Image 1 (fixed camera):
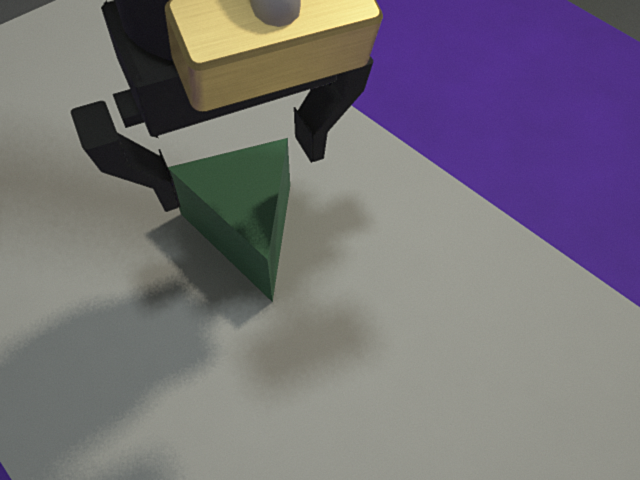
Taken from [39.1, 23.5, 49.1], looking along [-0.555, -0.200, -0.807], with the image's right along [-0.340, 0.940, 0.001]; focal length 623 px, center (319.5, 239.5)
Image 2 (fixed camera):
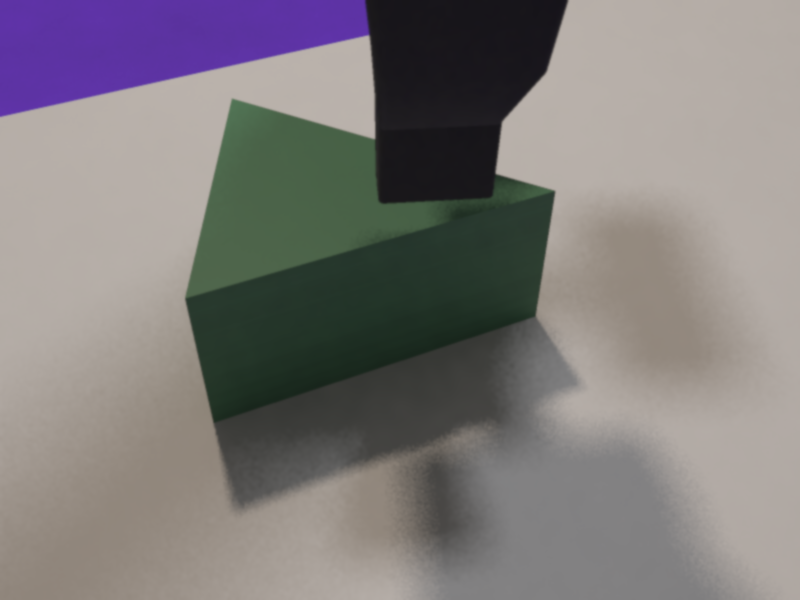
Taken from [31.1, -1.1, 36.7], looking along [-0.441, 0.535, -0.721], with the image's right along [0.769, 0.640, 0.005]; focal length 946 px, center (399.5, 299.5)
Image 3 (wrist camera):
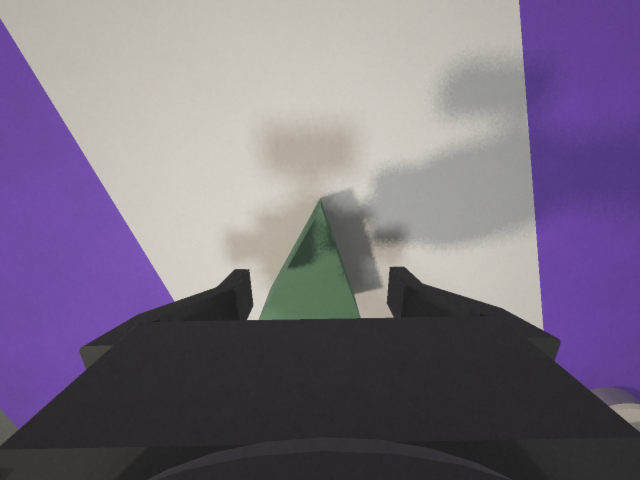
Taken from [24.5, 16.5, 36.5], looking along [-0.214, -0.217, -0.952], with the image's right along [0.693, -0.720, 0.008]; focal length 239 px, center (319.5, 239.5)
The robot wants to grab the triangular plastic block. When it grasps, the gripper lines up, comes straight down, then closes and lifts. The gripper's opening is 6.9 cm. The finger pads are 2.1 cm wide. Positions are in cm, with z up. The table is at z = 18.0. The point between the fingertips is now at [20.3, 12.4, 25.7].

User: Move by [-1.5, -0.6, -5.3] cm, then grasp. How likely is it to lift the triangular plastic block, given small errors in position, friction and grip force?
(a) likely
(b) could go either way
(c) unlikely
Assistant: a

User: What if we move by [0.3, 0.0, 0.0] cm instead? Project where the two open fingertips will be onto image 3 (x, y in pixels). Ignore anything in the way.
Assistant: [255, 284] and [392, 281]

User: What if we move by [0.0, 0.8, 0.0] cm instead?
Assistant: [238, 277] and [376, 274]

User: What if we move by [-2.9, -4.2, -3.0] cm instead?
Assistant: [284, 330] and [384, 329]

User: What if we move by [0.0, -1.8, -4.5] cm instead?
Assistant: [289, 272] and [387, 270]

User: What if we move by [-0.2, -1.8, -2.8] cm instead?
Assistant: [283, 285] and [391, 283]

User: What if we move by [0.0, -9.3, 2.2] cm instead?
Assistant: [384, 422] and [520, 420]

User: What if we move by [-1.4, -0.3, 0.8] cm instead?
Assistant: [234, 317] and [375, 315]

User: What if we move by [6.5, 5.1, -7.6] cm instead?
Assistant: [281, 129] and [380, 128]
